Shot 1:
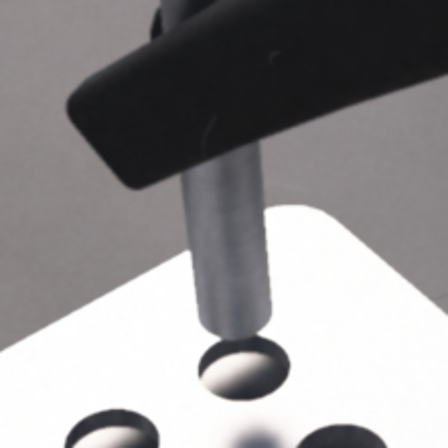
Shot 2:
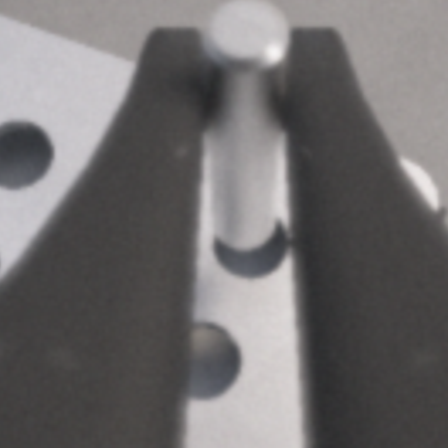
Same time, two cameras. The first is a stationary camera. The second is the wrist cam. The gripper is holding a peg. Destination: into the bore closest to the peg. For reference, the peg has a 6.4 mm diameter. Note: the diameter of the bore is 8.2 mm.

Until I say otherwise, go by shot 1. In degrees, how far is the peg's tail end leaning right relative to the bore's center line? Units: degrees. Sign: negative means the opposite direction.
0
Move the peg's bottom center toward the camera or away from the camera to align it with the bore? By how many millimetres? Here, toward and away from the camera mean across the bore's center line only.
away, 0.7 mm
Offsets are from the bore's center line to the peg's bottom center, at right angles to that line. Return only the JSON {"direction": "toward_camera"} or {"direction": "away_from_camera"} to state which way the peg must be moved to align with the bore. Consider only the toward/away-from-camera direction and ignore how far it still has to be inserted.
{"direction": "away_from_camera"}
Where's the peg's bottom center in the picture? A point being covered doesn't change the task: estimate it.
[235, 319]
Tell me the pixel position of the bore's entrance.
[244, 367]
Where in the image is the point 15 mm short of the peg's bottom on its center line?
[222, 184]
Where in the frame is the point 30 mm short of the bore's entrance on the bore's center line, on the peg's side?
[217, 96]
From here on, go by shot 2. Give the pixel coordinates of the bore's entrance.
[250, 241]
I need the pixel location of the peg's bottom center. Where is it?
[243, 221]
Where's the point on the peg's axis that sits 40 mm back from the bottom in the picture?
[244, 32]
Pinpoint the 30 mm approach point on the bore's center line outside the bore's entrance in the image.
[253, 123]
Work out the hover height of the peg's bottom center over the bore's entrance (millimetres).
6.7 mm
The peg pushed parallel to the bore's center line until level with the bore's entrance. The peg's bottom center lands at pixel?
[243, 243]
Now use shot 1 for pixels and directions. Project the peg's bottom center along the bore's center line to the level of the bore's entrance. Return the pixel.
[241, 374]
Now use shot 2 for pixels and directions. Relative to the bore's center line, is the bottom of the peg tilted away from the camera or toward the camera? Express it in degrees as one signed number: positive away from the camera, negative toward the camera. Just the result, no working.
0
